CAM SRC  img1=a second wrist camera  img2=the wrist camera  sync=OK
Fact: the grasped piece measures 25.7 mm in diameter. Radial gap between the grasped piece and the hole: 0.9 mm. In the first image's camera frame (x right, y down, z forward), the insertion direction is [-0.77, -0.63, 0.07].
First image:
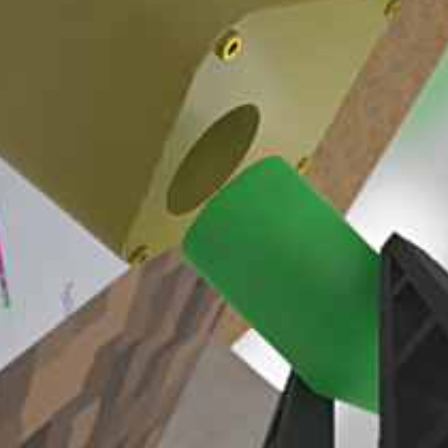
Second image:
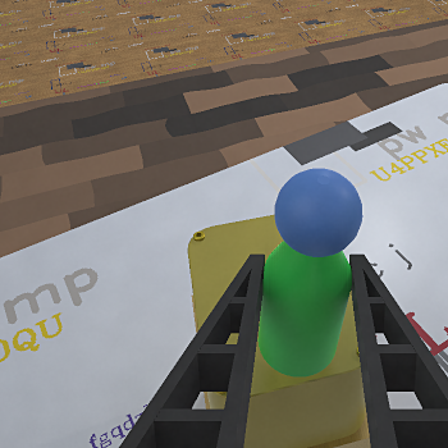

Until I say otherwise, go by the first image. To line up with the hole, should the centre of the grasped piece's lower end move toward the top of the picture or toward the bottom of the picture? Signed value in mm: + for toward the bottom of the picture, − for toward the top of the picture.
-4.5

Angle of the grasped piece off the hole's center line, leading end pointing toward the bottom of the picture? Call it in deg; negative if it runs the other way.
-6

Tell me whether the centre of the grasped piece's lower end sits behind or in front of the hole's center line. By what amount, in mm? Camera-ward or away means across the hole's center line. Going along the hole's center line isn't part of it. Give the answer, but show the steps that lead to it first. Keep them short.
The first image: leading end at [232, 206], hole at [214, 161]
The second image: leading end at [297, 340], hole at [298, 328]
Let g be the gap along the axis, d the offset away from the first image's camera, and s the offset downward in the first image
s ≈ 4.5 mm
In the first image it looks 7.3 mm out along the axis: 0.94 g + 0.34 d - 0.01 s = 7.3
In the second image it looks -3.9 mm out along the axis: 0.57 g + 0.76 d - 0.31 s = -3.9
Solving: g = 12.4 mm, d = -12.6 mm
Answer: in front, 12.6 mm
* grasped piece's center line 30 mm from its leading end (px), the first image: [348, 323]
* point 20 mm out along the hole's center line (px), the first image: [291, 223]
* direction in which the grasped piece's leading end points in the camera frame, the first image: [-0.70, -0.71, 0.05]
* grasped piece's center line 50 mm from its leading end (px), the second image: [314, 236]
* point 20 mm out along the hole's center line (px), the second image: [298, 292]
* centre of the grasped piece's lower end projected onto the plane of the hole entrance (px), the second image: [297, 361]
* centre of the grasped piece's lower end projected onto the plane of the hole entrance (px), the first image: [181, 164]

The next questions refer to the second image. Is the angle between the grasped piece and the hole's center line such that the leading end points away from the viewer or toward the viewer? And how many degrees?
away, 1 degree
